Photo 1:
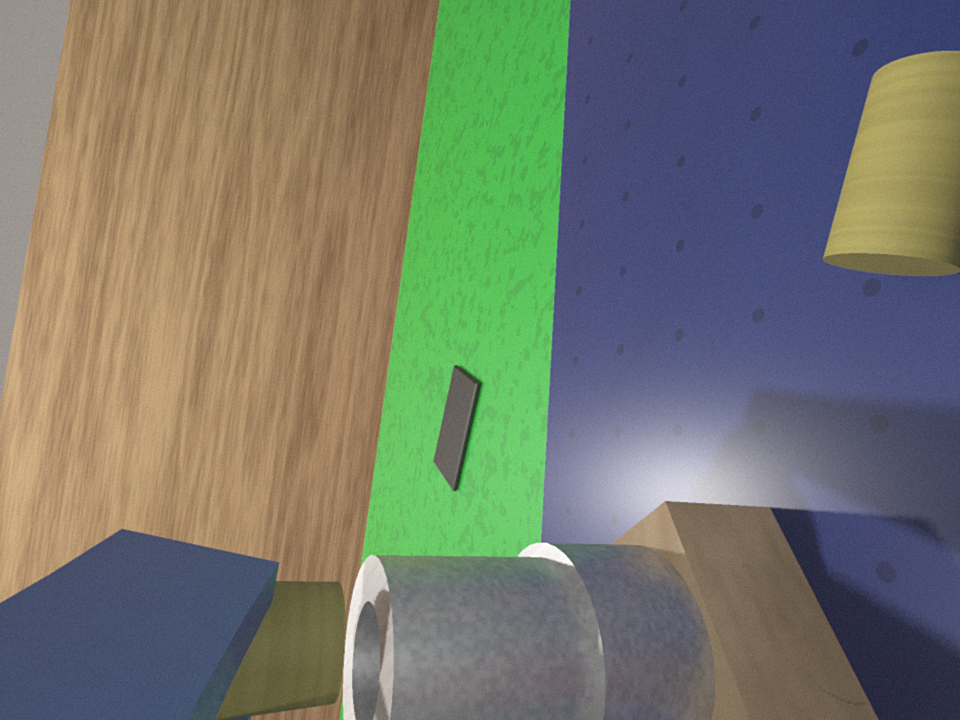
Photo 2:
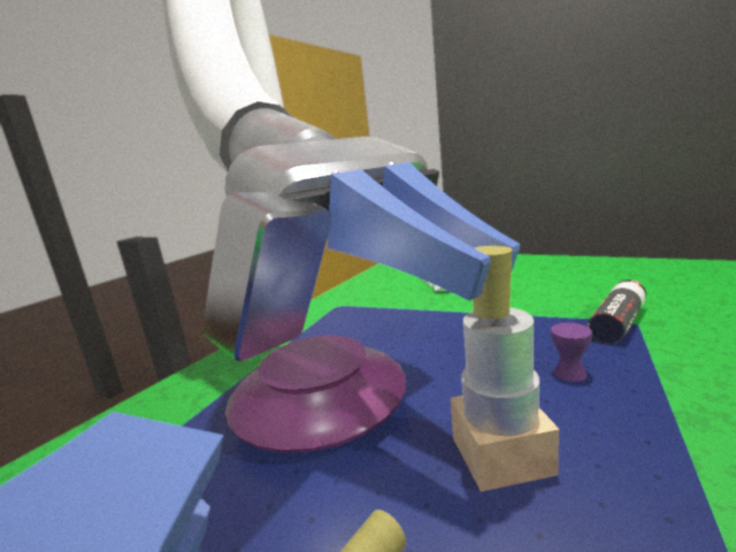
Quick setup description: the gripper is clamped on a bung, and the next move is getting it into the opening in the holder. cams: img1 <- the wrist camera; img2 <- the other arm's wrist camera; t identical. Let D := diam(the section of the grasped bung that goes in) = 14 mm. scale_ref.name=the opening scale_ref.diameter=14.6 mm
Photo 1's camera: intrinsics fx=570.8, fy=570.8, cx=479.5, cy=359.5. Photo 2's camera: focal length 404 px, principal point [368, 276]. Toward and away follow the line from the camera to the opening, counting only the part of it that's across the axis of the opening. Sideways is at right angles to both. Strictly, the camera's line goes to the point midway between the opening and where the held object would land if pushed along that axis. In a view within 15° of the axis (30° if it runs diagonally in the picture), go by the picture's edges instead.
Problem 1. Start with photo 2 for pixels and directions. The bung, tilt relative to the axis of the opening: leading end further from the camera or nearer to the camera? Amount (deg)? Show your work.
If it were straight, the bung would be seen about 67° from end-on
It's seen about 69° from end-on
Its back end leans 69 - 67 = 2° further from the camera, so its leading end points nearer to the camera
So: Nearer, 2°
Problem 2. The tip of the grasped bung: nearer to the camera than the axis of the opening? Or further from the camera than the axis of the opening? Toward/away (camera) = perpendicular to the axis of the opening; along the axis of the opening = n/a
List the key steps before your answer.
Photo 2: leading end at [491, 312], opening at [497, 319]
Photo 1: leading end at [335, 640], opening at [365, 664]
Let g be the gap along the axis, d the offset away from photo 2's camera, and s the offset to the right in photo 2
s ≈ -2.2 mm
In photo 2 it looks 2.7 mm out along the axis: 0.92 g + 0.4 d = 2.7
In photo 1 it looks -2.8 mm across the axis (down is positive): 0.98 d - 0.18 s = -2.8
Solving: g = 4.4 mm, d = -3.3 mm
So: Nearer
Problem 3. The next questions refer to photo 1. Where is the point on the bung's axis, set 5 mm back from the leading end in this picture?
[291, 643]
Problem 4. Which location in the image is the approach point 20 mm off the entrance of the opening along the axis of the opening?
[186, 675]
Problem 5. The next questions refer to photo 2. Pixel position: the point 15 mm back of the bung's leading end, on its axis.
[490, 274]
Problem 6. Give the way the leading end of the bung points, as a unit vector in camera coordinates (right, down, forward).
[0.10, 0.96, 0.27]
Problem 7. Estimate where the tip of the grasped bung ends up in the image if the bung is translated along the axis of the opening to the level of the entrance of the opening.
[491, 322]
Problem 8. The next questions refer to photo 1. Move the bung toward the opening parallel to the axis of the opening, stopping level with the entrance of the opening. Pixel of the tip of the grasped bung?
[371, 638]
